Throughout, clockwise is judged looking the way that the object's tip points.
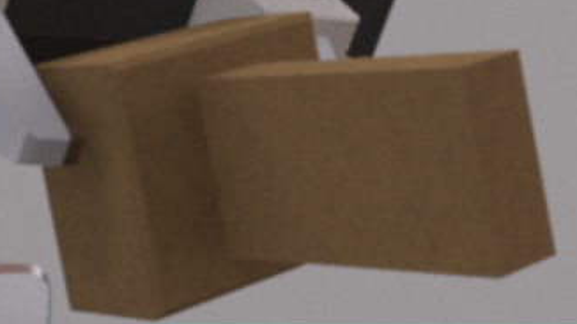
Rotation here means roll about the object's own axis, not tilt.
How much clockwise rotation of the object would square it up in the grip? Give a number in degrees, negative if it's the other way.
-16
